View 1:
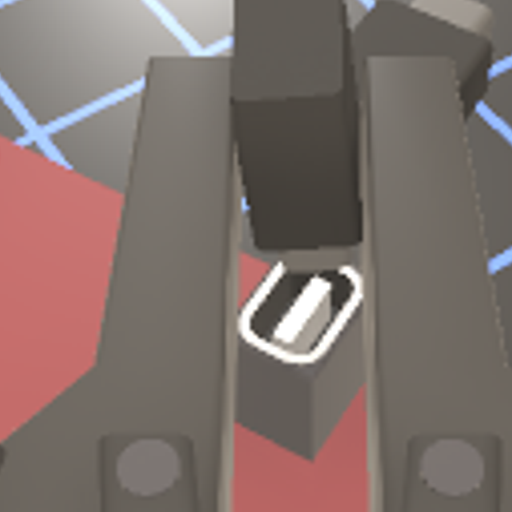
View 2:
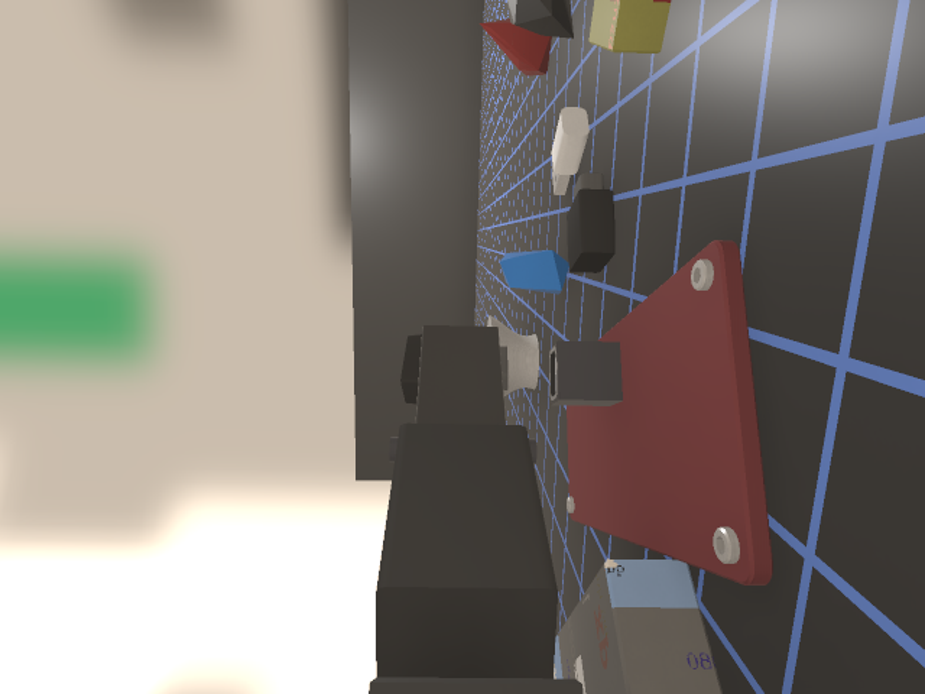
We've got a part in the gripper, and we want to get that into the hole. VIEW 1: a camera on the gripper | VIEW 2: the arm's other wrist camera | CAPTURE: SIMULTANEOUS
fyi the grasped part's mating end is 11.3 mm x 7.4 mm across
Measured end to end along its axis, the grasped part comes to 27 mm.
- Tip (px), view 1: [316, 230]
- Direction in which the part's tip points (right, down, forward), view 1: [0.10, 0.72, 0.69]
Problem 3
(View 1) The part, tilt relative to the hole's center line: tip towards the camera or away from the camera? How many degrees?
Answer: Towards, 3°
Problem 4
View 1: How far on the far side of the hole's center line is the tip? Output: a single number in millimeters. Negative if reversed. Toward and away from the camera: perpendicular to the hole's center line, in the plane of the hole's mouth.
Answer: 0.6
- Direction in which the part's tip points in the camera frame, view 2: [1.00, -0.01, -0.09]
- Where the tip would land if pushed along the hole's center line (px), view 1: [315, 301]
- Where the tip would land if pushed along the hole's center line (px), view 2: [553, 368]
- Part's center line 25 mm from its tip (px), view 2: [415, 368]
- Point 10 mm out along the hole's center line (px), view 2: [516, 373]
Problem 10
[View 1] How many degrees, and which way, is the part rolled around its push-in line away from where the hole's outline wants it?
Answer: 31° counterclockwise.
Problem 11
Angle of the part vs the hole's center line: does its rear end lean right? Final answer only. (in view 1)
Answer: No
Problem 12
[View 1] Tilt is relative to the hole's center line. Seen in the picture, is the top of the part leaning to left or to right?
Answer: left
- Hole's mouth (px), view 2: [553, 373]
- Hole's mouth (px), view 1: [302, 305]
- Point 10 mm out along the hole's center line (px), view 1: [302, 249]
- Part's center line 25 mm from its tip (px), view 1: [289, 52]
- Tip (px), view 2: [507, 367]
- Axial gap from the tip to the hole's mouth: 12.4 mm
